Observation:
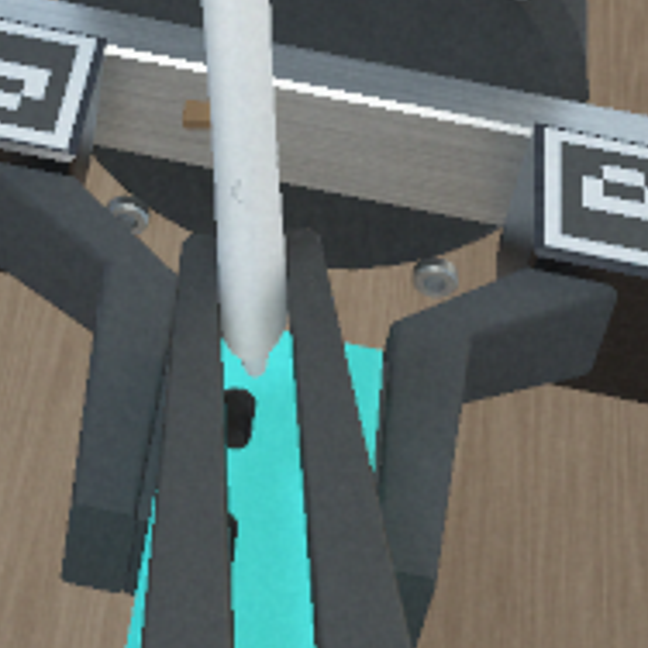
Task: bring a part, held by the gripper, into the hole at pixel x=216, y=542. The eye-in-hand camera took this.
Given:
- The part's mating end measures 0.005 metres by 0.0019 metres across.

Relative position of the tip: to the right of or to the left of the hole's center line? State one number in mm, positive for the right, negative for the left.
0.1
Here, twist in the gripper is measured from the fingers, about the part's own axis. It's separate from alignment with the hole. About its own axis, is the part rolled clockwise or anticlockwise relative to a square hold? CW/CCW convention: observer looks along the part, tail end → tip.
clockwise
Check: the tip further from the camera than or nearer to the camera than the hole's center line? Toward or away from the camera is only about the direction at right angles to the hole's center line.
further
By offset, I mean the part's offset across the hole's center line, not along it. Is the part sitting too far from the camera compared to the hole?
Yes
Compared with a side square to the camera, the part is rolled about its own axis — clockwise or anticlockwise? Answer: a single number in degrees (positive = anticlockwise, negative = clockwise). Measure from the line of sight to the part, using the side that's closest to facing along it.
-9
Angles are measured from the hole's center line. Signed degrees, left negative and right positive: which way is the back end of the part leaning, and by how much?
-11°
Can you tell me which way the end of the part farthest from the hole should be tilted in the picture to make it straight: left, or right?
Right
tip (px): (257, 356)
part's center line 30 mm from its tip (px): (239, 54)
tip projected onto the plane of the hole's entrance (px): (238, 446)
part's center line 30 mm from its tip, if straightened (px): (319, 67)
